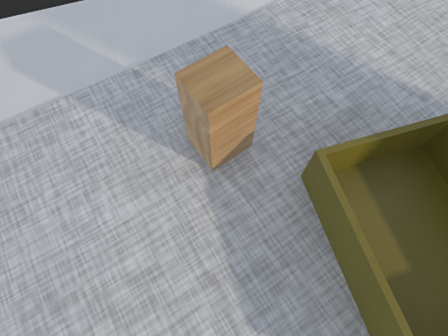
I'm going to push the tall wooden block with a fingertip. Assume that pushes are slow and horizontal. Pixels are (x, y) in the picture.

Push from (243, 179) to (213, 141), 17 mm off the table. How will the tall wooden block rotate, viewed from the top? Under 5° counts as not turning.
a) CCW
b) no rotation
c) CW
c

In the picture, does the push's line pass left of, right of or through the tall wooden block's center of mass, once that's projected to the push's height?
Left of it

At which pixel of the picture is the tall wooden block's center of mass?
(219, 115)

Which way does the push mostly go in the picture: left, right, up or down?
up
